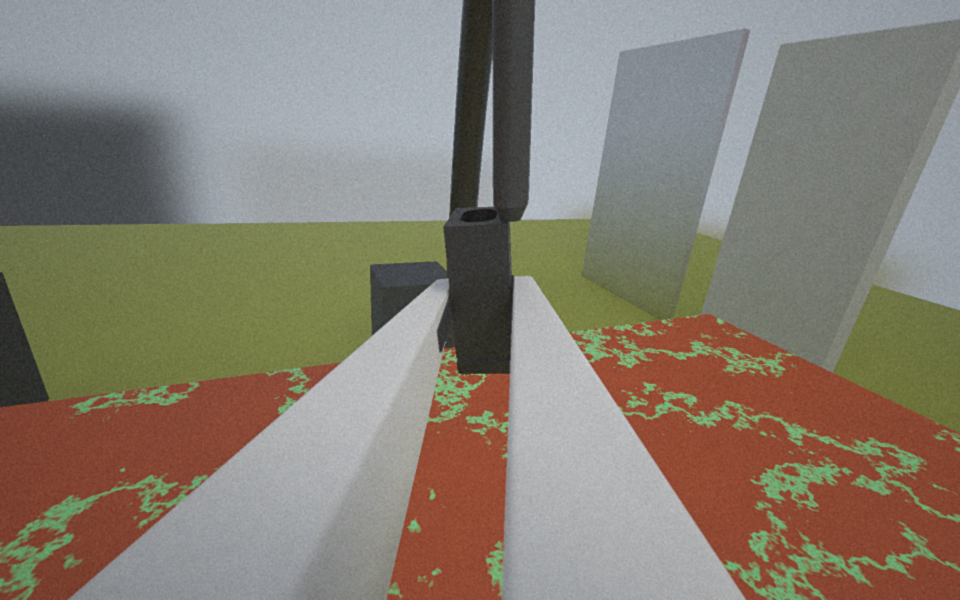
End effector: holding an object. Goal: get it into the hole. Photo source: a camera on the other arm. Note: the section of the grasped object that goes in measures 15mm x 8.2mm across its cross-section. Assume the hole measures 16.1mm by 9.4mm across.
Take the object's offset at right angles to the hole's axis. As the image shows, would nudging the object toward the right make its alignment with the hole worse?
Yes
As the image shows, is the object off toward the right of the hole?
Yes
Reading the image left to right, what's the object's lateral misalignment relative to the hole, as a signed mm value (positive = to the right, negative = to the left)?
+8 mm
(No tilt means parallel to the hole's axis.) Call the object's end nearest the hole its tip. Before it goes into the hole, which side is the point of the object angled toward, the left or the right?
It's angled toward the left.
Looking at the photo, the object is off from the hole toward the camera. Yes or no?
Yes
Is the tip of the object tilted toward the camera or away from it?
away
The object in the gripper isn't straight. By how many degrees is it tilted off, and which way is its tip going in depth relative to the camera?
2°, tip away from the camera
